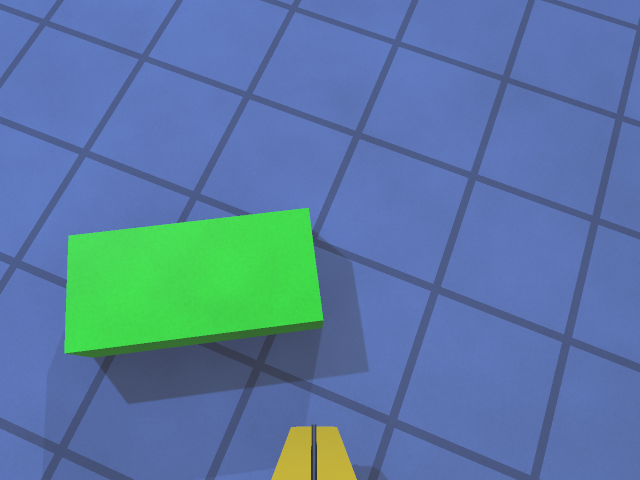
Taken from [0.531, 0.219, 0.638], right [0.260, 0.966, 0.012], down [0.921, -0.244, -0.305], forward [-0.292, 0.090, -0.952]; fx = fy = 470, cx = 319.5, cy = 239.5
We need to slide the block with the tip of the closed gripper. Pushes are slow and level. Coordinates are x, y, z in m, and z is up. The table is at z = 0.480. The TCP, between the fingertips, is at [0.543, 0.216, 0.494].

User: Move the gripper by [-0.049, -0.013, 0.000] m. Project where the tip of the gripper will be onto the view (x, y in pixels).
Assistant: [231, 282]

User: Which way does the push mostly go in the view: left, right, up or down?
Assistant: up

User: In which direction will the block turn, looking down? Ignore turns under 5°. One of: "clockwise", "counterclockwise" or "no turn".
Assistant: counterclockwise
